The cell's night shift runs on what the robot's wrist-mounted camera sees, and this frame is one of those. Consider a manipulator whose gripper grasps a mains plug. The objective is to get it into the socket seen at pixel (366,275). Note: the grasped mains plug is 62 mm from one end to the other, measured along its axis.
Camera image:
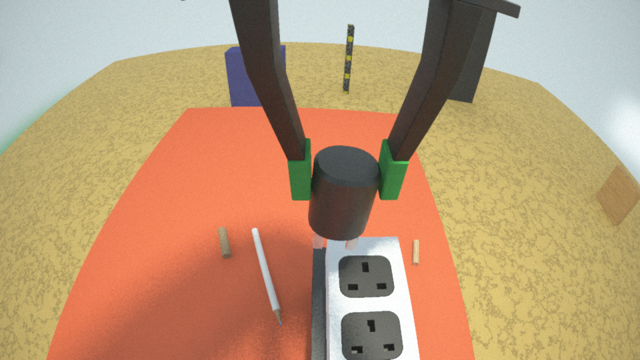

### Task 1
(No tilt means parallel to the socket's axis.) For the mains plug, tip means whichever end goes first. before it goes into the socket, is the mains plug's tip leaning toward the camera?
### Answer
yes
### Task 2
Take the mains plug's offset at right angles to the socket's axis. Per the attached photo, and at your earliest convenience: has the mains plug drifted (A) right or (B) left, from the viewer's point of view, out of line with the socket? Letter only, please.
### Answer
B
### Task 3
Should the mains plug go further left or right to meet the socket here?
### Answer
right
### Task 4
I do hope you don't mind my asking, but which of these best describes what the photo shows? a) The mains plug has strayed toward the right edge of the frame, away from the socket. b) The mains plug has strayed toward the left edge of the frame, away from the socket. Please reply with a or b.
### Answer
b
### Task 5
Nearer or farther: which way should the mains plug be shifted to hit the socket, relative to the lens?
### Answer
Nearer
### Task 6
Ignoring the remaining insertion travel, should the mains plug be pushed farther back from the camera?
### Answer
No.
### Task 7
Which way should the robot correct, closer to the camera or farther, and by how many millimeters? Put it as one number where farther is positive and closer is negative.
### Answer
-5.9 mm
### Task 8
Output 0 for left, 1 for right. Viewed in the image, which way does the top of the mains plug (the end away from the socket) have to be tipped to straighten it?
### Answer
0
